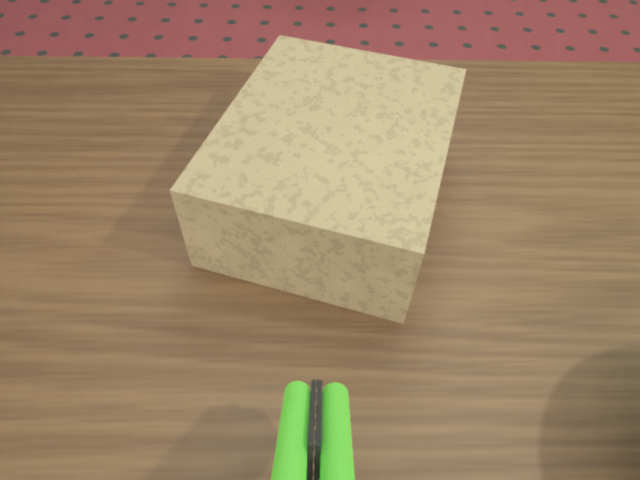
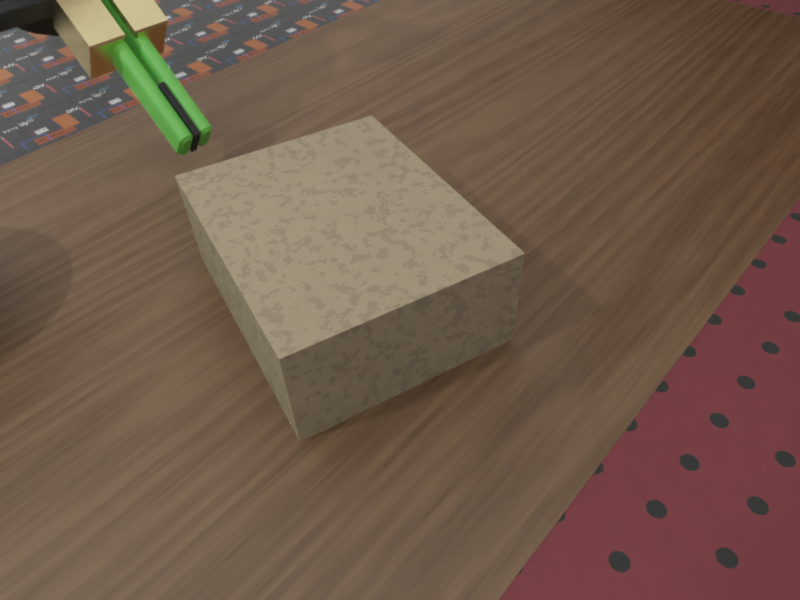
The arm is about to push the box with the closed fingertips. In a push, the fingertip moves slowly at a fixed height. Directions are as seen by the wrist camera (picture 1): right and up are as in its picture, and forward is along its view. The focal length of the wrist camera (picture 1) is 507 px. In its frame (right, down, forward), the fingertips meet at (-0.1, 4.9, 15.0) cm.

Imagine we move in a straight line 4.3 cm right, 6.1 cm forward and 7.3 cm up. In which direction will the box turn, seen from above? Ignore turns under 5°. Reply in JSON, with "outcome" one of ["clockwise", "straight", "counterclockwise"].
{"outcome": "counterclockwise"}

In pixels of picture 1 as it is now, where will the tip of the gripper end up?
(419, 183)

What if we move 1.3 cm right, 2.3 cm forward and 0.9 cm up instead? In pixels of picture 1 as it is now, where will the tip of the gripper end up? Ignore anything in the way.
(355, 358)

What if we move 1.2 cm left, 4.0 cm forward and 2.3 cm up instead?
(283, 310)

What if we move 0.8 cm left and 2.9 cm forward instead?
(293, 378)
